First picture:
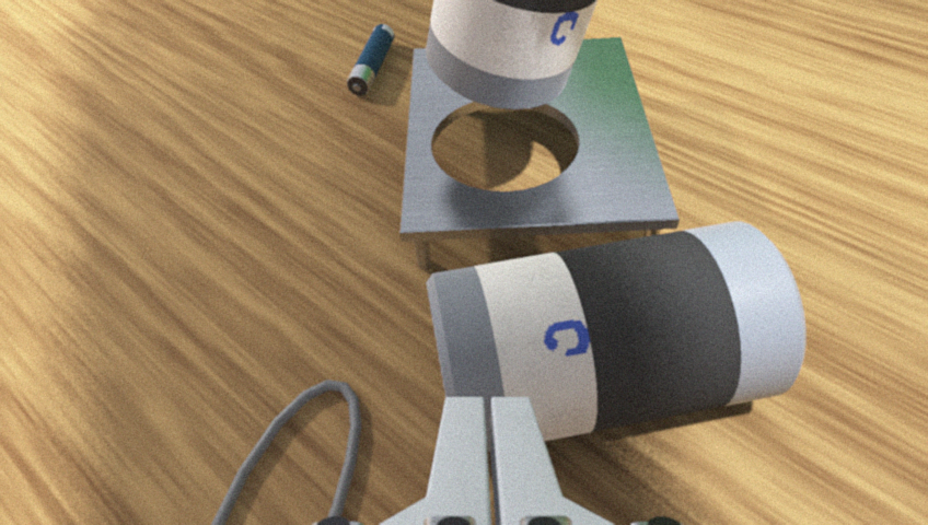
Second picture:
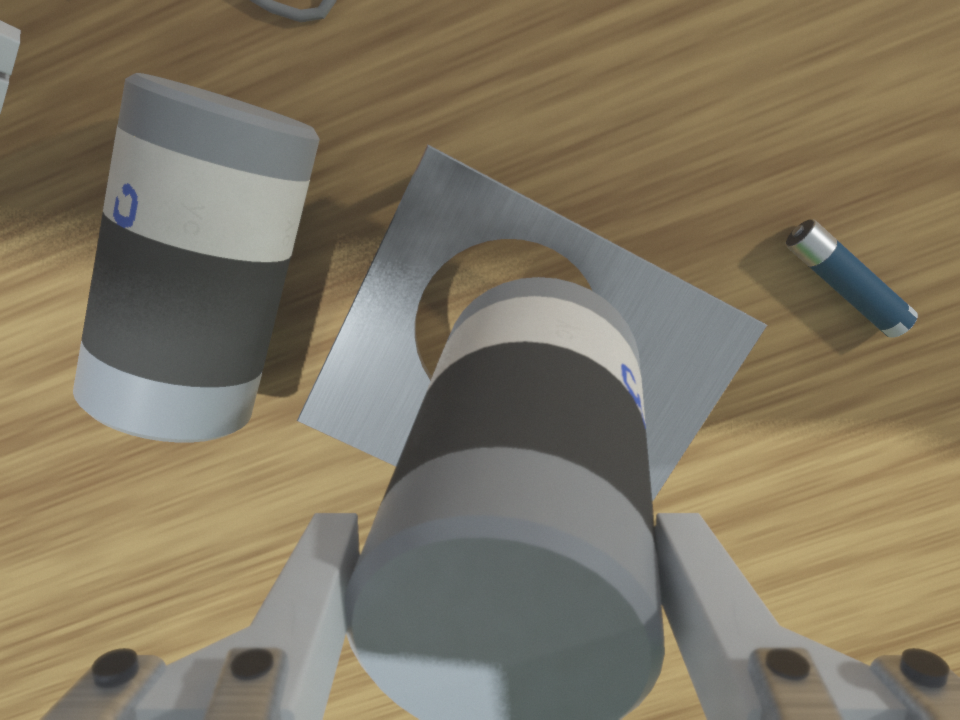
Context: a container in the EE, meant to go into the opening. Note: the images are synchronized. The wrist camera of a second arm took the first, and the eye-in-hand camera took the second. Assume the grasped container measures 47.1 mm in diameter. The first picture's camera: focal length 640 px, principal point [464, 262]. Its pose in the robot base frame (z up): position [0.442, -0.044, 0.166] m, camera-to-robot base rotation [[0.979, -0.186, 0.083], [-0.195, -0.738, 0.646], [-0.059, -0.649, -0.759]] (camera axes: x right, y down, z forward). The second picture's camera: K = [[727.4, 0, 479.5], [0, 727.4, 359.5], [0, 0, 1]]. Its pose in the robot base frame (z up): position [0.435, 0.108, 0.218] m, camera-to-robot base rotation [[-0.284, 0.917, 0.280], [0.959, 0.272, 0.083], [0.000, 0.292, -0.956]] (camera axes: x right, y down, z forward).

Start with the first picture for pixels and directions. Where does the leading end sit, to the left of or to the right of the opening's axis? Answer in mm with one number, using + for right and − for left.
-2.5

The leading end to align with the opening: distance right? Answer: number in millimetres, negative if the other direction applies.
2.5

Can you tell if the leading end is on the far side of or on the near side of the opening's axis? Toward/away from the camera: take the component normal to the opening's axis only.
Far side

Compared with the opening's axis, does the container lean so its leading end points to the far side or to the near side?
Far side

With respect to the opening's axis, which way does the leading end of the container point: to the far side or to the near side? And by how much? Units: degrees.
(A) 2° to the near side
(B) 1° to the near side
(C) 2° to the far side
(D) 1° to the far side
C

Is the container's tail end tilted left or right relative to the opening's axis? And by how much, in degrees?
14° right

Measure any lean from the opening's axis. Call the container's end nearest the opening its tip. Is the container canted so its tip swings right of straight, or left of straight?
Left
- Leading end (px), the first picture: [495, 66]
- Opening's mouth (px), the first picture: [504, 140]
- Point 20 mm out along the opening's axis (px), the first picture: [503, 91]
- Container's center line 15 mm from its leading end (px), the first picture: [506, 26]
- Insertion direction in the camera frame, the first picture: [0.06, 0.65, 0.76]
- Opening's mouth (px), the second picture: [507, 332]
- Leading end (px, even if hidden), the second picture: [541, 363]
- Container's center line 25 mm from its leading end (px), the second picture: [532, 419]
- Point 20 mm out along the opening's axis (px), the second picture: [510, 353]
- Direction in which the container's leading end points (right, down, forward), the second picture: [0.15, -0.48, 0.87]
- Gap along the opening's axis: 24.9 mm
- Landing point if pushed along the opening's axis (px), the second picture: [534, 336]
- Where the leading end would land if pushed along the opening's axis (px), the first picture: [497, 128]

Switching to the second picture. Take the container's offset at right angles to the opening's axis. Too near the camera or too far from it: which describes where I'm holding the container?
Too far from it.

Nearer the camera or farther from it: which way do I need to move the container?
Nearer the camera.

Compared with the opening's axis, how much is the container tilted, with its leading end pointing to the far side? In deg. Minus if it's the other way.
-10

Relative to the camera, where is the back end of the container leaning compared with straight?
Away from the camera
